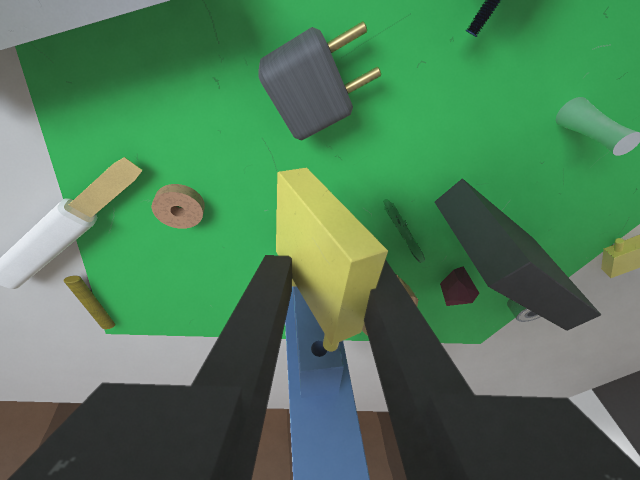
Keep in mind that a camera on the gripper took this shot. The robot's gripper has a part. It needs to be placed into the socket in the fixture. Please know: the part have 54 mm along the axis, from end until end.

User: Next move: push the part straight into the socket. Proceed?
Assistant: Not yet. Tilt the part's tail end 4° to the left and 5° toward the viewer, pivoting on its leading end. Twist it 20° clockwise, as seen from its tail end. Shift the part 2 mm to the right and 2 mm away from the viewer. Then push it straight in.
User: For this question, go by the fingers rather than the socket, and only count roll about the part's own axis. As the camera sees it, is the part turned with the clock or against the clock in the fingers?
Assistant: against
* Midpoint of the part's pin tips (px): (310, 311)
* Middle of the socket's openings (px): (314, 309)
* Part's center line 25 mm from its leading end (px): (316, 269)
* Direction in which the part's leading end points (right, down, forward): [-0.10, 0.78, 0.62]
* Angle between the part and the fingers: 65°
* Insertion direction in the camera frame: [-0.03, 0.72, 0.69]
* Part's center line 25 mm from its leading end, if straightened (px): (310, 274)
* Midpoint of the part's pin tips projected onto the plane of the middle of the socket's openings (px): (310, 313)
